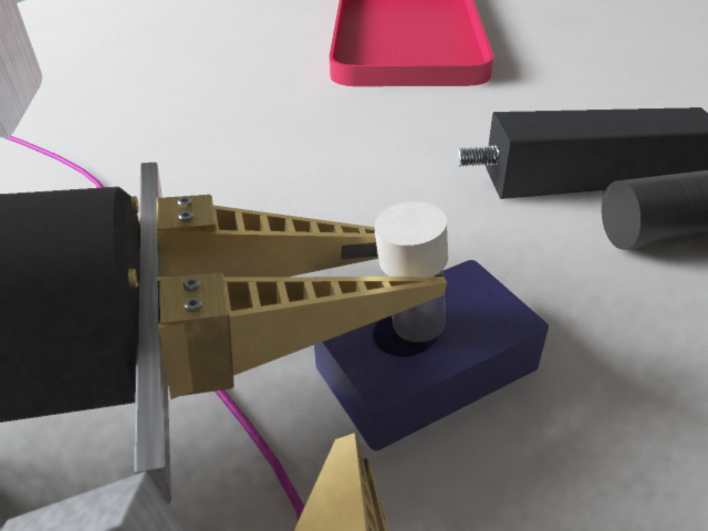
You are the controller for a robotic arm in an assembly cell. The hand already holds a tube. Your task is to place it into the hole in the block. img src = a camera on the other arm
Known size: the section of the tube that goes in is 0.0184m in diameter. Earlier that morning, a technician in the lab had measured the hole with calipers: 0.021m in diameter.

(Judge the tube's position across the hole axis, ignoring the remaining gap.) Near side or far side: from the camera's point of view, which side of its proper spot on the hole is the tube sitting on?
Far side
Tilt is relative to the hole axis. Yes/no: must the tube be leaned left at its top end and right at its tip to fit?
no
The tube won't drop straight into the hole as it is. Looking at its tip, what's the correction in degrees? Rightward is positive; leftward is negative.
-6°
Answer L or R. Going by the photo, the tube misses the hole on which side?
R
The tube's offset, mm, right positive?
5.8 mm
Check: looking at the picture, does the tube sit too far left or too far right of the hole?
Too far right
